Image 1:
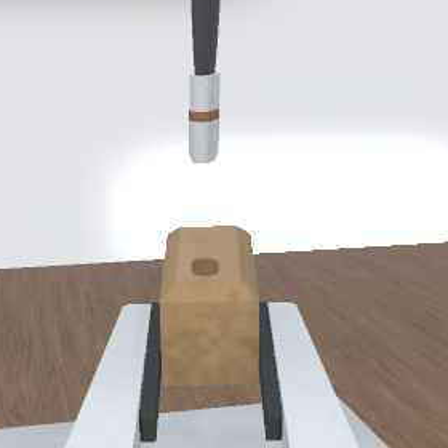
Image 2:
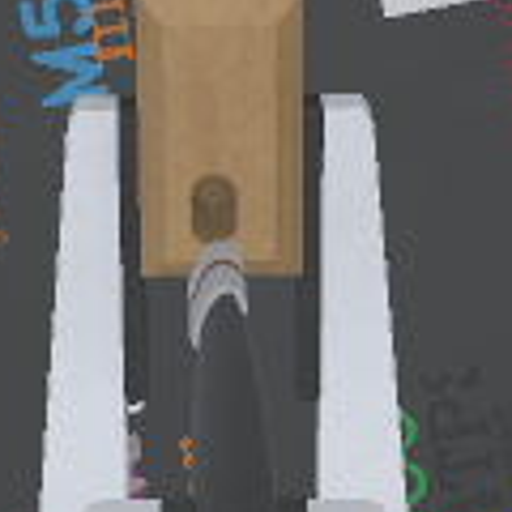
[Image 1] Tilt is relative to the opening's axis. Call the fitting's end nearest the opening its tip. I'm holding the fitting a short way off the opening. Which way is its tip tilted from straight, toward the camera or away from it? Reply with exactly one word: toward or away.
toward
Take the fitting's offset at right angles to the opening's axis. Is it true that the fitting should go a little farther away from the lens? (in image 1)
No
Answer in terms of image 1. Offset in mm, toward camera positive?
-1.3 mm
